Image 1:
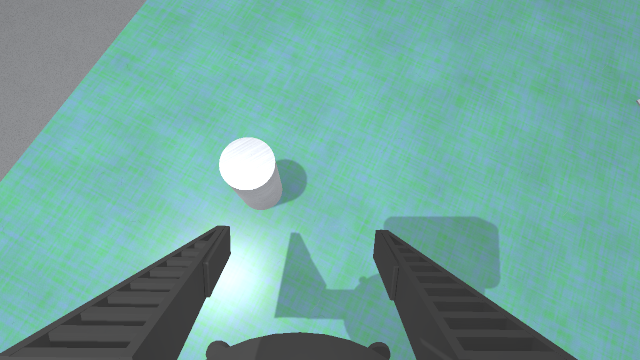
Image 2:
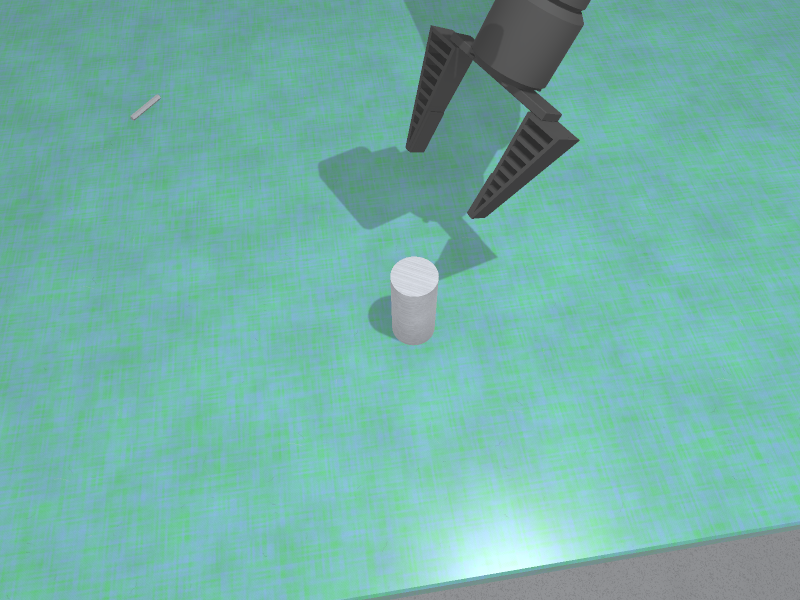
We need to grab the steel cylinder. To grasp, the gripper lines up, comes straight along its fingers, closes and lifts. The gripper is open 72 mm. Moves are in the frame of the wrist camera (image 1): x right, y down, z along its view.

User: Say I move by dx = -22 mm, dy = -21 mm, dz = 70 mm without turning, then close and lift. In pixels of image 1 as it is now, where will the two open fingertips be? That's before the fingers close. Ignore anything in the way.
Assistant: (226, 192) and (326, 195)

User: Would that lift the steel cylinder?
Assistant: No.
